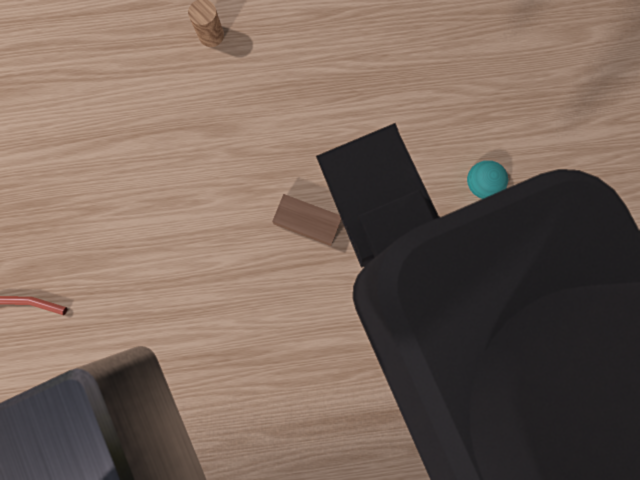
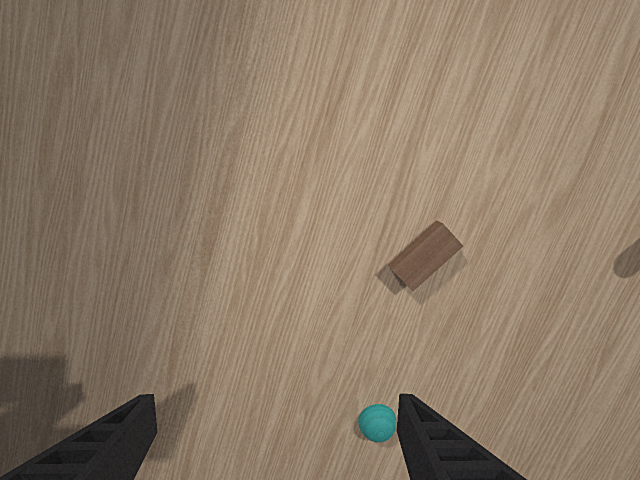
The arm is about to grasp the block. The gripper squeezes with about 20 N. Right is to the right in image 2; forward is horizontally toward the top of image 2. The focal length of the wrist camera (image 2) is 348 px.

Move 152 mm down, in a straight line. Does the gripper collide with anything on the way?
No
